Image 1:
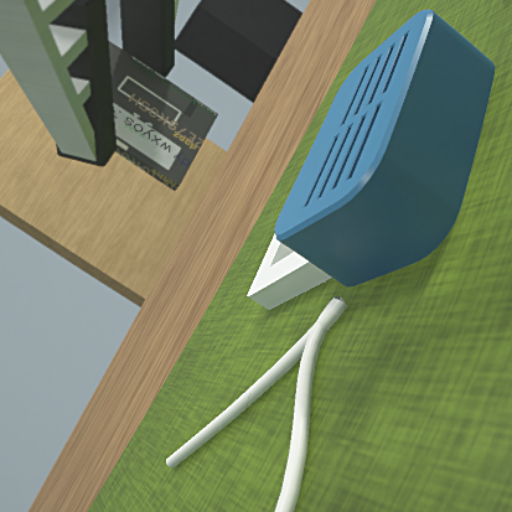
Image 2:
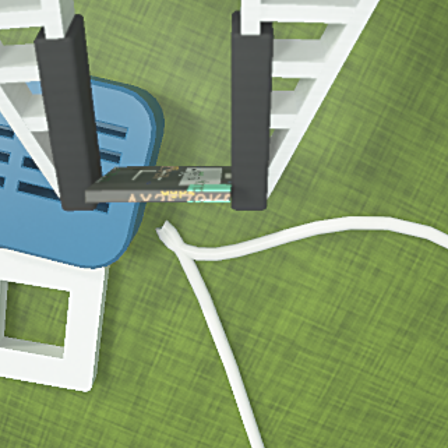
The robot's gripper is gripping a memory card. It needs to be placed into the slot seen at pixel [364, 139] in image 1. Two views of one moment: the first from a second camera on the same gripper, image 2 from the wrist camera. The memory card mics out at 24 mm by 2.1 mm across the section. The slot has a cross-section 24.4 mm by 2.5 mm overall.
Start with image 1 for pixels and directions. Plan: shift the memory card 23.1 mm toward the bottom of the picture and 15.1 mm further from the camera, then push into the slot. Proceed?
Not yet. That move goes the wrong way. Roll the memory card 15 deg clockwise, as seen from its rear end. Shift the memory card 23.1 mm toward the top of the picture and 15.1 mm further from the camera. Then slide it straight in.
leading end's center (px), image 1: [198, 150]
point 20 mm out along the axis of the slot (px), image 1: [296, 89]
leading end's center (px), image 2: [173, 170]
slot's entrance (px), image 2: [79, 122]
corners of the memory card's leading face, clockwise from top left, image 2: [115, 166], [231, 165], [231, 175], [115, 176]
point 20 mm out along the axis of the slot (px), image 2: [61, 128]
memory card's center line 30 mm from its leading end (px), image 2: [158, 194]
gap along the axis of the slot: 32.0 mm
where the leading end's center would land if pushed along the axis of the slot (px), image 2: [183, 154]
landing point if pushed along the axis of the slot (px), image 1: [321, 235]
